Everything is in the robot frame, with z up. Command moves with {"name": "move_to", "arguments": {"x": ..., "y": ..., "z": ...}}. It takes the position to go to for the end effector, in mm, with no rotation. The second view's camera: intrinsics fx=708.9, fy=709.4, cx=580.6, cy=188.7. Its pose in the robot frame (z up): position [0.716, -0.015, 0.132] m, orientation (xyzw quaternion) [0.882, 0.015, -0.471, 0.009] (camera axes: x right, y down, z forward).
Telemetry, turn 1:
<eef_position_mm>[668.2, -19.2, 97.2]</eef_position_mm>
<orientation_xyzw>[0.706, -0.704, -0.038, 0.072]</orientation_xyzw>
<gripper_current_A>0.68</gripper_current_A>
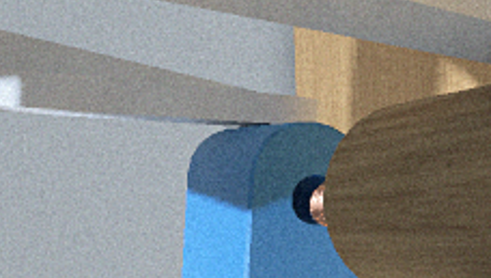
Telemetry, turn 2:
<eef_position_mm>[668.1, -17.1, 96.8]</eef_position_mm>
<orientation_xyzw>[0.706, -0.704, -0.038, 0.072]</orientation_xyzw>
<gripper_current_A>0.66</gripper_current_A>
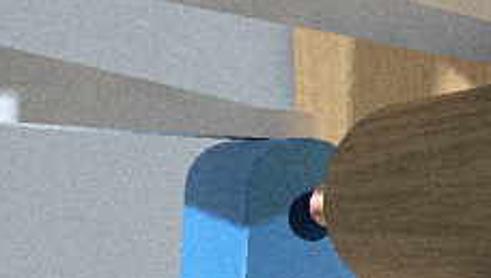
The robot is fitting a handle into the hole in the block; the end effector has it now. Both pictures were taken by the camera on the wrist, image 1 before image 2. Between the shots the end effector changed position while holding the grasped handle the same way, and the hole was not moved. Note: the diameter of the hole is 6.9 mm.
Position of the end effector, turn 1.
[668.2, -19.2, 97.2]
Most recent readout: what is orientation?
[0.706, -0.704, -0.038, 0.072]
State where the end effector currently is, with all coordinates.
[668.1, -17.1, 96.8]
